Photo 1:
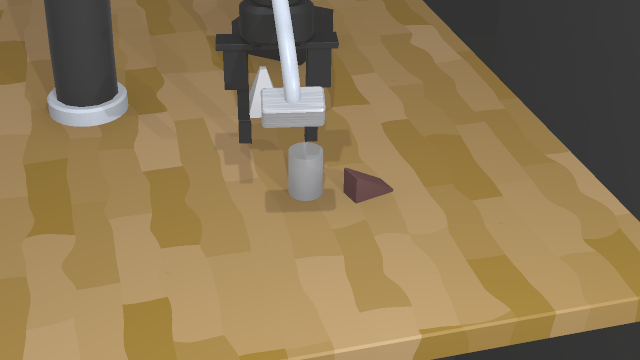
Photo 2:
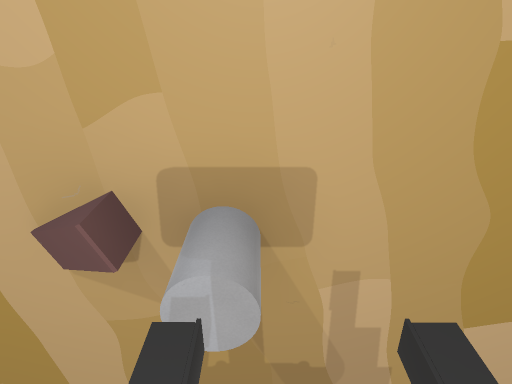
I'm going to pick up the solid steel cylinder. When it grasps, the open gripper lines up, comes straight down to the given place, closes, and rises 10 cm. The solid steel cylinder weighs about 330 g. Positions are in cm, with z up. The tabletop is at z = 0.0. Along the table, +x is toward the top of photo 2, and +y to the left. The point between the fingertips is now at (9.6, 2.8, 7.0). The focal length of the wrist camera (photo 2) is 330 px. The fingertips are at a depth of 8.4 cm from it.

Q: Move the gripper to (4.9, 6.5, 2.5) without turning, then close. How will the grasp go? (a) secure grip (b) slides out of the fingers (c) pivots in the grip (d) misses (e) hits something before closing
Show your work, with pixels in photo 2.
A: Open fingertips: (142, 328) and (255, 328)
Their height above the table: 2.5 cm
Way in: clear.
Between the pads: nothing. They close 0.8 cm to the side of it.
Answer: d

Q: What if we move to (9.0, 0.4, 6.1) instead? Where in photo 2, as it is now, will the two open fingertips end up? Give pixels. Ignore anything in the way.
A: (292, 324) and (469, 324)

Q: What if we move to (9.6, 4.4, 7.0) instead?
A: (142, 333) and (339, 334)

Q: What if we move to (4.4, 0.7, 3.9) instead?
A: (276, 366) and (401, 367)

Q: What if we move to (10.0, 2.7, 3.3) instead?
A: (223, 241) and (365, 241)

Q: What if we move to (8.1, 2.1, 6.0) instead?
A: (236, 343) and (403, 344)
